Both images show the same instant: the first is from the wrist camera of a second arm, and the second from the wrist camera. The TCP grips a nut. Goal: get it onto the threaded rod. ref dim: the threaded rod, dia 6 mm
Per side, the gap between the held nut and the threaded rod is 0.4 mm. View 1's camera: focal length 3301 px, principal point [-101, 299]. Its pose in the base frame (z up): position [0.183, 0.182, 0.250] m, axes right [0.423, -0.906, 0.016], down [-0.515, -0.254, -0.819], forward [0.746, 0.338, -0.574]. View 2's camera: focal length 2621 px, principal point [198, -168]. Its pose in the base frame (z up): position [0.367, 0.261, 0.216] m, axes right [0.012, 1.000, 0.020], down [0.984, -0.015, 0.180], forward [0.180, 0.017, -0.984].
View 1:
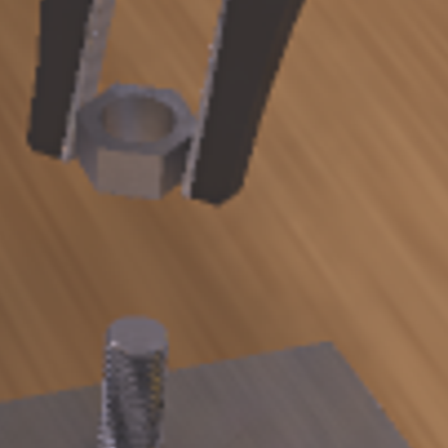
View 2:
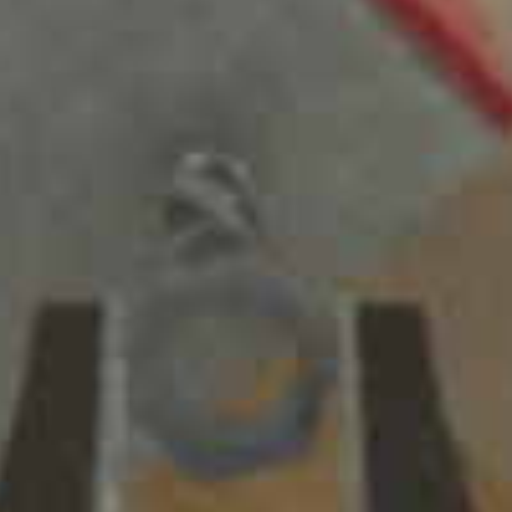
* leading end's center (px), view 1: [135, 164]
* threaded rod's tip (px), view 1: [137, 333]
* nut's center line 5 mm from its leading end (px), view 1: [138, 120]
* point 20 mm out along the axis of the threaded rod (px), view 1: [150, 151]
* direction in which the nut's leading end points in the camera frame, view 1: [0.00, 0.75, 0.66]
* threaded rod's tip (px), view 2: [217, 270]
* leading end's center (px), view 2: [230, 349]
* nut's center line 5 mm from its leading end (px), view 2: [230, 378]
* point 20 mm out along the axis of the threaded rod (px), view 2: [227, 407]
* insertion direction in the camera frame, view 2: [-0.02, -0.18, 0.98]
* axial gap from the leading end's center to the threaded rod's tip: 20.3 mm
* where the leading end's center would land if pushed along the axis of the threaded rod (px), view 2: [219, 217]
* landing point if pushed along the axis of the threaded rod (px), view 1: [123, 350]
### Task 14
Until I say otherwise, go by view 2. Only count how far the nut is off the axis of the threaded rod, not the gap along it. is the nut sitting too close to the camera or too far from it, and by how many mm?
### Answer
too close to the camera, 3.2 mm
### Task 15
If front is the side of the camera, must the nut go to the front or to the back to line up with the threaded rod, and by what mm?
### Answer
To the back, 3.2 mm.
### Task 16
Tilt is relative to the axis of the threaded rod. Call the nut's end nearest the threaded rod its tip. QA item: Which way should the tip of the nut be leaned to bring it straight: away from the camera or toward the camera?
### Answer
The tip should be leaned 6.0° toward the camera.
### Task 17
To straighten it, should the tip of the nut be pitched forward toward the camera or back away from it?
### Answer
The tip should be pitched forward toward the camera.
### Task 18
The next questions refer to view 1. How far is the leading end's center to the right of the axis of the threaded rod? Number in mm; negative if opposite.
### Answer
-1.2
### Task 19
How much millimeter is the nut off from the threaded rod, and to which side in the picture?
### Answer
1.2 mm to the left
